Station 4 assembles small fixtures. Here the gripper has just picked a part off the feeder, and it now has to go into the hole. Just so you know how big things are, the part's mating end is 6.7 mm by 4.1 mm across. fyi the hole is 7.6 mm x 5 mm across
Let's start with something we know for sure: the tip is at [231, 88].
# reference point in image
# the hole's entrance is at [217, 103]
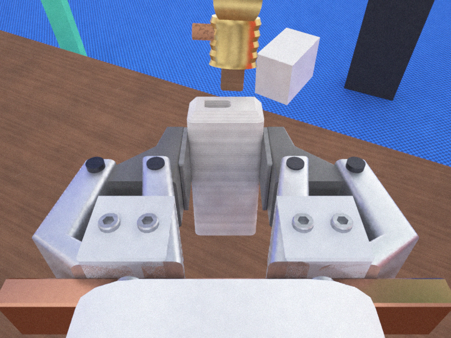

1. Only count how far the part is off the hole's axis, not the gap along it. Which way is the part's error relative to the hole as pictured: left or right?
Right
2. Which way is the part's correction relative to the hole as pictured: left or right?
Left
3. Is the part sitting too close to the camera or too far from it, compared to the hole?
Too far
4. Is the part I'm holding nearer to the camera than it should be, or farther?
It's farther than it should be.
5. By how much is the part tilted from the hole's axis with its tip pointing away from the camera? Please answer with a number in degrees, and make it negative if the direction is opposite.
-2
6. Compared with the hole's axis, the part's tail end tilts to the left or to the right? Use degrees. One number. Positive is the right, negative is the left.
3
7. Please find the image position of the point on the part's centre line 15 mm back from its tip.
[234, 36]
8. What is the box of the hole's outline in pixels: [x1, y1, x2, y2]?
[204, 99, 230, 107]
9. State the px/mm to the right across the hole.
3.4
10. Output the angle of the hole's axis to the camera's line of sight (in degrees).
63
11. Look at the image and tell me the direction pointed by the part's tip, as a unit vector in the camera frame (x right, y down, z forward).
[-0.05, 0.81, 0.58]
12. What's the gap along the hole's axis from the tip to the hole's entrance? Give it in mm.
2.3 mm
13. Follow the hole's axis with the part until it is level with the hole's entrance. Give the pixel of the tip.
[231, 95]
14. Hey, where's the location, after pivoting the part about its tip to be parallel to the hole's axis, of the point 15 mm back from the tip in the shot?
[232, 36]
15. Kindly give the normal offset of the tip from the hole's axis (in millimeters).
6.5
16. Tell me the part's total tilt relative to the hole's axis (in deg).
3
